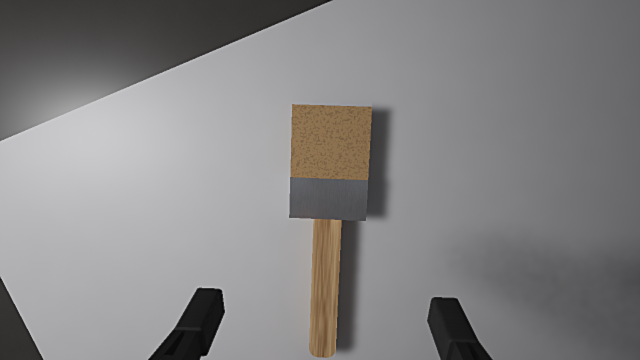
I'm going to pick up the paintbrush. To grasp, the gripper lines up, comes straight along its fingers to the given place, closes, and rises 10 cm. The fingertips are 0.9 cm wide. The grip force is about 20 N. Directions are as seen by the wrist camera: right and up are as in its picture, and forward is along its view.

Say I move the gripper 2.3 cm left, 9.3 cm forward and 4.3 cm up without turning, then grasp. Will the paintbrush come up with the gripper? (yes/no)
no

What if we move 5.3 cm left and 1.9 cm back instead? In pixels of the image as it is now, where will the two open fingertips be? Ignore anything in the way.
(20, 326) and (264, 336)

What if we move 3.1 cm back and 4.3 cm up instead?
(186, 178) and (472, 186)

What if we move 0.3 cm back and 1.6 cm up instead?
(221, 256) and (431, 263)

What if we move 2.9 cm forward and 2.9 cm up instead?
(244, 210) and (405, 215)

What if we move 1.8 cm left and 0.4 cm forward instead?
(177, 297) and (374, 305)

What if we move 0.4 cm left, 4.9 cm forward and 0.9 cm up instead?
(246, 246) and (387, 251)

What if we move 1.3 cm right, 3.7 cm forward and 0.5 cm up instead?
(275, 259) and (429, 264)
